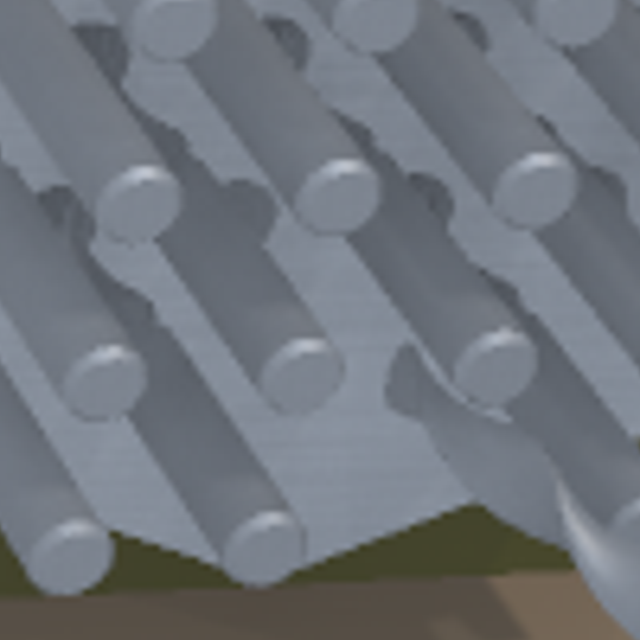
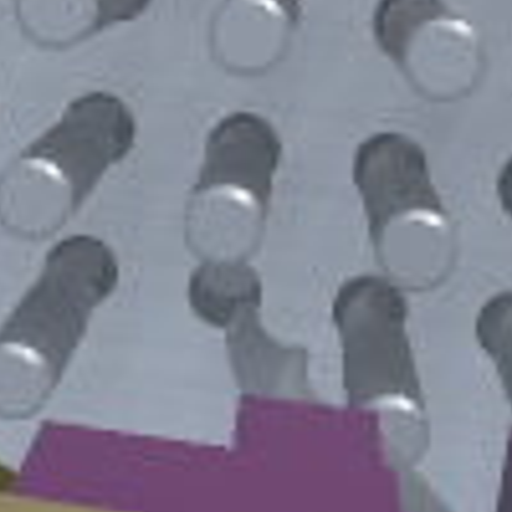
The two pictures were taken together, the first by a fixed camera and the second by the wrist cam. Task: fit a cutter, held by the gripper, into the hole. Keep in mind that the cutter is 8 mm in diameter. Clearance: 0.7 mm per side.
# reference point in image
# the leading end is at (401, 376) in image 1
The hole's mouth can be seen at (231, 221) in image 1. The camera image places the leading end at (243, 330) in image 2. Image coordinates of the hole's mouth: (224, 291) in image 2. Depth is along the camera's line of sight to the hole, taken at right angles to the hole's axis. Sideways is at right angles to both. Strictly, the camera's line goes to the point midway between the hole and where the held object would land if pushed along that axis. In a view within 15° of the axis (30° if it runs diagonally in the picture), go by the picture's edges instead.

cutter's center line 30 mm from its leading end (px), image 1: (621, 568)
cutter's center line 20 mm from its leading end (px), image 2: (290, 390)
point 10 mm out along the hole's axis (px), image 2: (220, 310)
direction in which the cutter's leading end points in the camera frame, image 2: [-0.26, -0.05, 0.96]
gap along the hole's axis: 30.8 mm
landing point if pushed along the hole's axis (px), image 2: (252, 270)
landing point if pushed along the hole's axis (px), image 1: (267, 191)
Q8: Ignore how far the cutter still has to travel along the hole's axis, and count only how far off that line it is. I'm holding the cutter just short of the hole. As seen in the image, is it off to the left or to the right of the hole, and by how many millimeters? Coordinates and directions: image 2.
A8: To the right, 3.6 mm
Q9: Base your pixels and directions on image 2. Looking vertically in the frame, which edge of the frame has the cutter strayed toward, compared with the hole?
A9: The top edge
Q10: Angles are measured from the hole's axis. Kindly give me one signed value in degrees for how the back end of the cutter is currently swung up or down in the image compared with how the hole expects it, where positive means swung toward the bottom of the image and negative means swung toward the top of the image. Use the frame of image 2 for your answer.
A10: +3°
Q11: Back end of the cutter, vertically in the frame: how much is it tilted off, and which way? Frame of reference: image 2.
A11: 3°, down
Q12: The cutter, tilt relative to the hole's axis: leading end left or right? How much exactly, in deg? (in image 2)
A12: left, 15°
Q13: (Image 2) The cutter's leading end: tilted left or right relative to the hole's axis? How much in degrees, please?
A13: left, 15°
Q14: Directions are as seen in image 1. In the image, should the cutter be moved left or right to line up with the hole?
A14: Left
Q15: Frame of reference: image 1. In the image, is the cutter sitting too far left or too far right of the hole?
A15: Right
